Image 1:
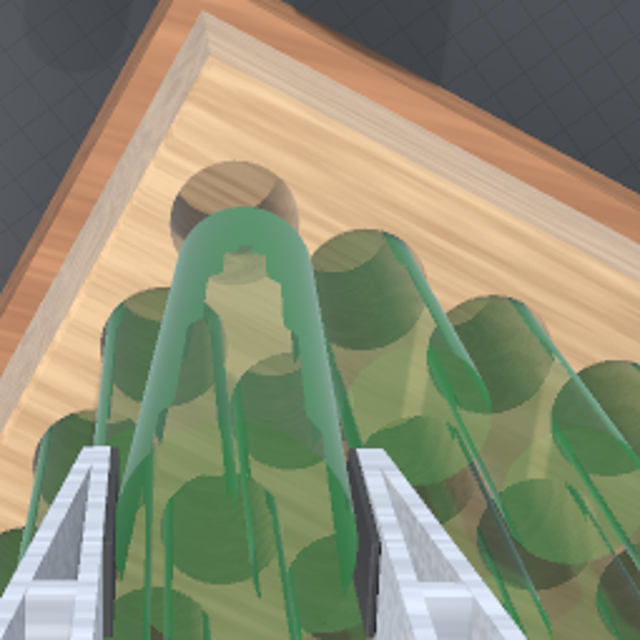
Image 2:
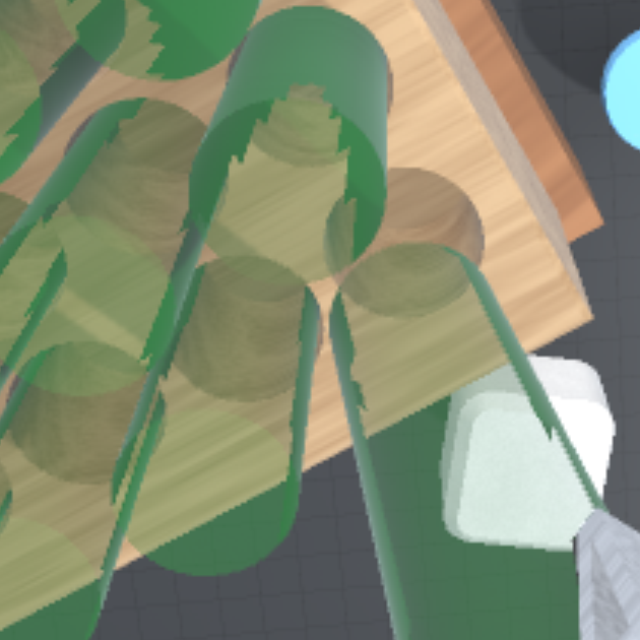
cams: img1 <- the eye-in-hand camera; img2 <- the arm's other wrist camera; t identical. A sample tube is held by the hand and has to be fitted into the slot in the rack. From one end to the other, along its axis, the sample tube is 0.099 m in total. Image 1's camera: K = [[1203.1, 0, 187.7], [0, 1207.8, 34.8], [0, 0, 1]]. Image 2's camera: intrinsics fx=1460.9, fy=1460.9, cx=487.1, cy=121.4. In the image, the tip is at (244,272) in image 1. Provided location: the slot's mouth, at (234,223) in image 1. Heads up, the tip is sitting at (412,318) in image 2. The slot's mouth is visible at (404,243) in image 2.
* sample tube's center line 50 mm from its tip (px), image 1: (240,370)
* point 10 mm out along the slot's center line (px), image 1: (237,240)
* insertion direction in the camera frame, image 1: [-0.02, -0.18, 0.98]
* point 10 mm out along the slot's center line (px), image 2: (404,265)
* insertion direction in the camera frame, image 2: [-0.06, -0.27, 0.96]
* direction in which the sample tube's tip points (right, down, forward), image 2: [-0.19, -0.26, 0.95]
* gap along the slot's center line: 30 mm
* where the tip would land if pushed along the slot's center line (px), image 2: (409,247)
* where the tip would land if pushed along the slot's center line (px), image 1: (234,218)
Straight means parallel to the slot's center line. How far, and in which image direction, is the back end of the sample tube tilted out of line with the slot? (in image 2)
7° to the right
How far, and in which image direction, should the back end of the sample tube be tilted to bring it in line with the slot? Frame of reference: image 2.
7° to the left
